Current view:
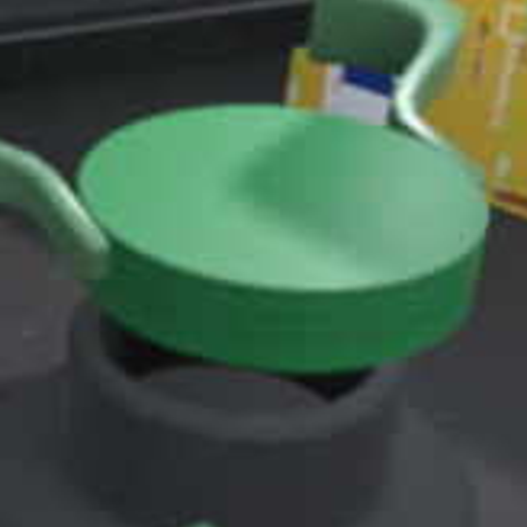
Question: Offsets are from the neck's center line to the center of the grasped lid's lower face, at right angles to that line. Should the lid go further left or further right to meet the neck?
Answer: left

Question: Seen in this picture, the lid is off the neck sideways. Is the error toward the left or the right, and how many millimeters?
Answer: Toward the right, 3.3 mm

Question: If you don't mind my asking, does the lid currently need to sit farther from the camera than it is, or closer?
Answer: closer
